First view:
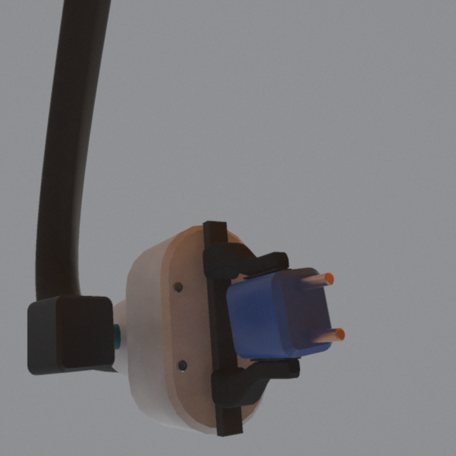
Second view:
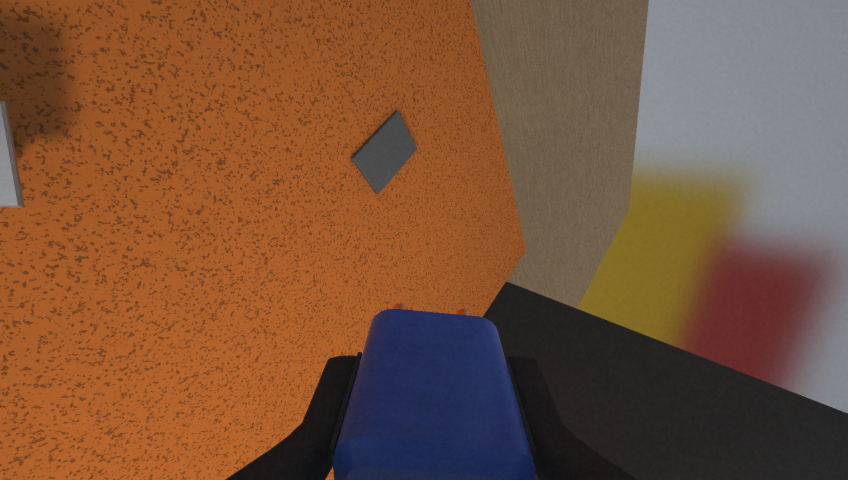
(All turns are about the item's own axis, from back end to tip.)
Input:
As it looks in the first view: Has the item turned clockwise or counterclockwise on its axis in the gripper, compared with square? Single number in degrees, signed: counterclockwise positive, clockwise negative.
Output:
+6

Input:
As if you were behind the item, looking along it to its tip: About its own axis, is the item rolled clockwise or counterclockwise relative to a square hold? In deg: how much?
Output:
Clockwise, 6 degrees
